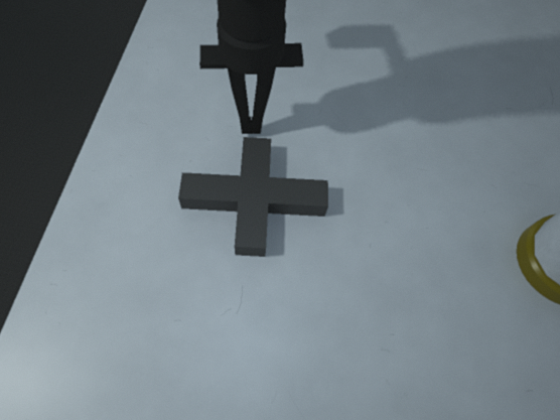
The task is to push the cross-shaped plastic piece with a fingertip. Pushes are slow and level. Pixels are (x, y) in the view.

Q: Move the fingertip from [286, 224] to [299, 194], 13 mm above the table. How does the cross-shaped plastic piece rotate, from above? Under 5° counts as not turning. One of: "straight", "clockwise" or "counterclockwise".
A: counterclockwise
